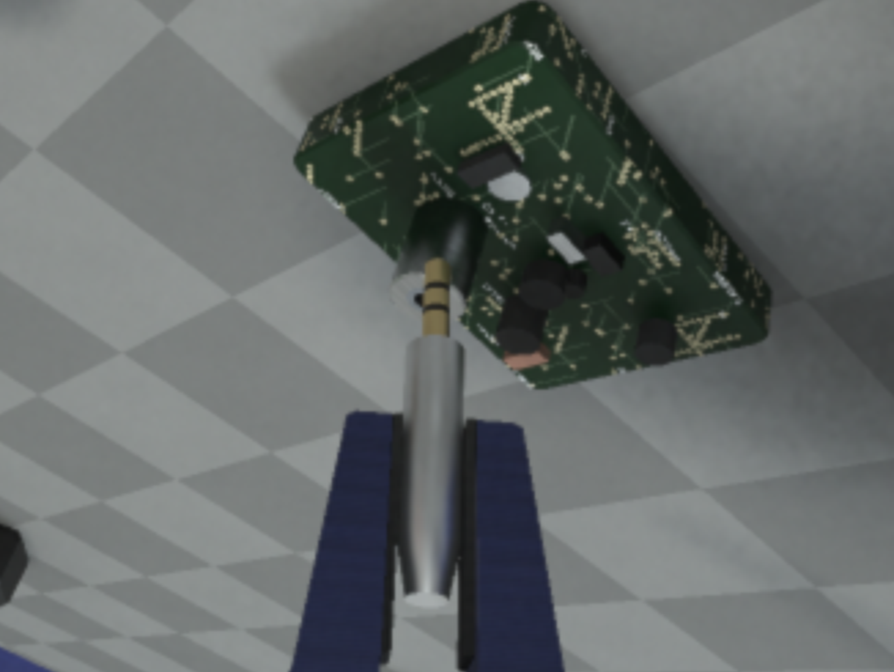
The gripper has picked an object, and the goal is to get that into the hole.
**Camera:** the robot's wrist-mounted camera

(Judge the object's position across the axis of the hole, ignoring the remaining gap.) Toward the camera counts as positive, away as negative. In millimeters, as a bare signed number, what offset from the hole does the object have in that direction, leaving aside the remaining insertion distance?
10.3
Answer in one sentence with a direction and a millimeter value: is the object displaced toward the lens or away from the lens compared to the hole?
It is displaced 10.3 mm toward the lens.
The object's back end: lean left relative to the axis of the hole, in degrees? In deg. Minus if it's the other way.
-12.7
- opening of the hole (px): x=426, y=300
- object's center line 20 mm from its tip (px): x=433, y=391
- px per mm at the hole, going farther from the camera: 4.0
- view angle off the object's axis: 52.6°
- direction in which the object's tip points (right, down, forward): [0.07, -0.85, 0.52]
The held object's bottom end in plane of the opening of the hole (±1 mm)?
yes
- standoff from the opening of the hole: 0.8 mm
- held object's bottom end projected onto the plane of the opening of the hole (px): x=439, y=259
